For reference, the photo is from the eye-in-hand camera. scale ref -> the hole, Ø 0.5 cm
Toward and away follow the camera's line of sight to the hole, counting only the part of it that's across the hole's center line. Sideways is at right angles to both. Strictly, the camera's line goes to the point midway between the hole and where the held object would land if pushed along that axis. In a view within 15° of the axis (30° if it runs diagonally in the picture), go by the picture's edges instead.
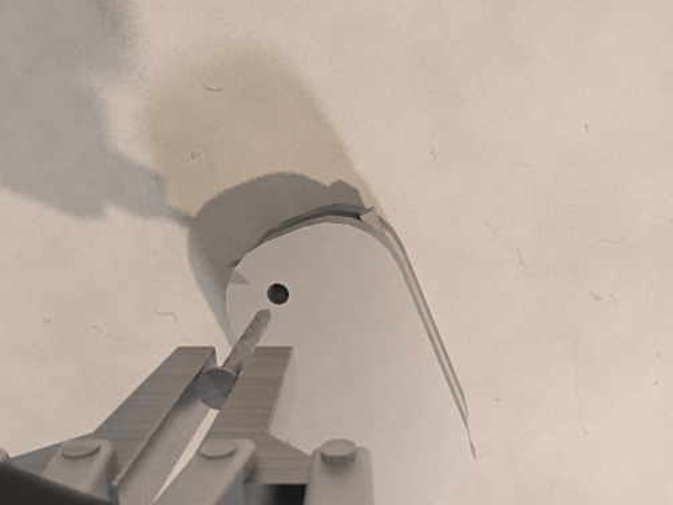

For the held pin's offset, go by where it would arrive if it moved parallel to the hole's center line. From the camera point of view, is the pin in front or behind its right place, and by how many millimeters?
Behind, 0.8 mm
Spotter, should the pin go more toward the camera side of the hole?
Yes
